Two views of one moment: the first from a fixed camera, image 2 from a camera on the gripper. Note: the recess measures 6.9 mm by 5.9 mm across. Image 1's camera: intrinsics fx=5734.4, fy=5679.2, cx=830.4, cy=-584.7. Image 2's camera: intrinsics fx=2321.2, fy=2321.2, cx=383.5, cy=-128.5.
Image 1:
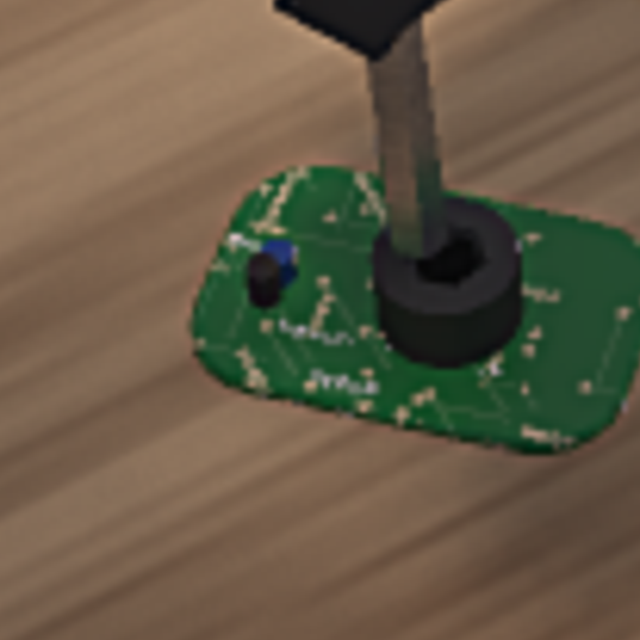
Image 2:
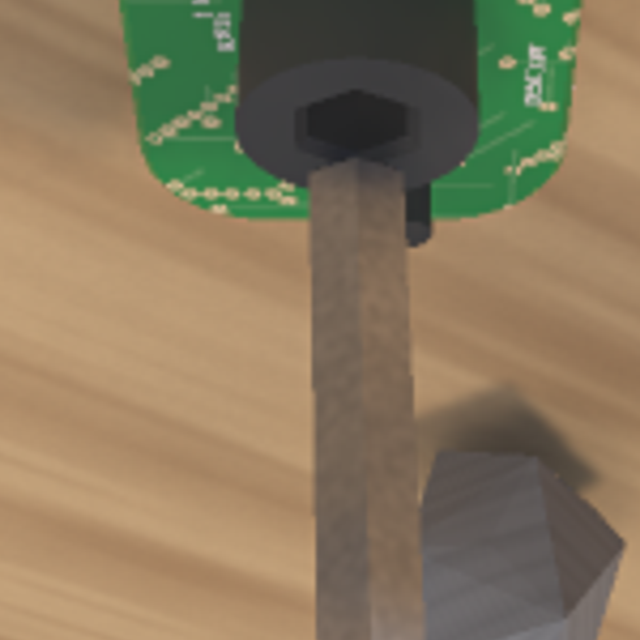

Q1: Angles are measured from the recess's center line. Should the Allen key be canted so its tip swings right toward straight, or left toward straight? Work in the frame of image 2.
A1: Right
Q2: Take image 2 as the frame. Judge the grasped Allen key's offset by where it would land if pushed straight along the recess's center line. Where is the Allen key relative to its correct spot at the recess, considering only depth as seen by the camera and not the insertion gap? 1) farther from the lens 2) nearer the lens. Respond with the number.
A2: 1
